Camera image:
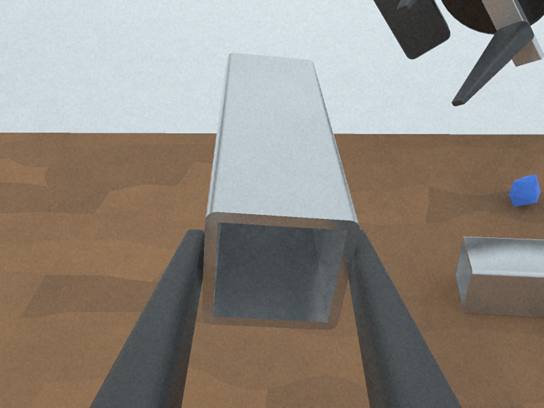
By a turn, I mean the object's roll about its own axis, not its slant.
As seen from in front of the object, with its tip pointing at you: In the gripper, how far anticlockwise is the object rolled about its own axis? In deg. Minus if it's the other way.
6
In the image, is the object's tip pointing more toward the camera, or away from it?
away
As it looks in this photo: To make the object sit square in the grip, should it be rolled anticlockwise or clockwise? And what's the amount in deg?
anticlockwise, 6 degrees
